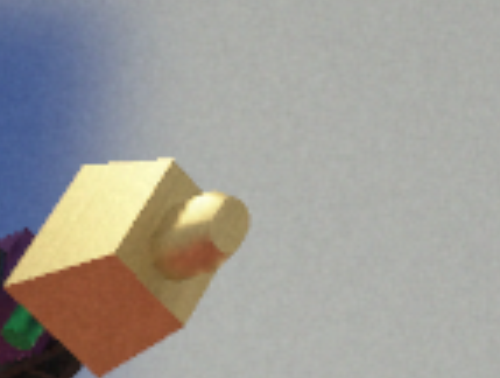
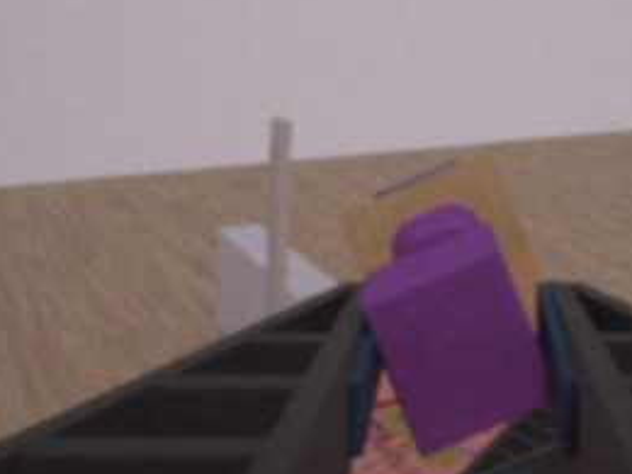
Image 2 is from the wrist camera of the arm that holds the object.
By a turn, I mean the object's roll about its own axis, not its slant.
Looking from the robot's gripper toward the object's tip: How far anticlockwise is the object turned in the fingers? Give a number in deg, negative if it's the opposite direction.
22
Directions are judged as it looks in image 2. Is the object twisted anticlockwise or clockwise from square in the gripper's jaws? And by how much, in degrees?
22 deg anticlockwise
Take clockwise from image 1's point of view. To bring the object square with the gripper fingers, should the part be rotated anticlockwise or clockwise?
Anticlockwise
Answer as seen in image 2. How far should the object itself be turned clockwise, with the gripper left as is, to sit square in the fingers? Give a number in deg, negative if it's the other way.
22
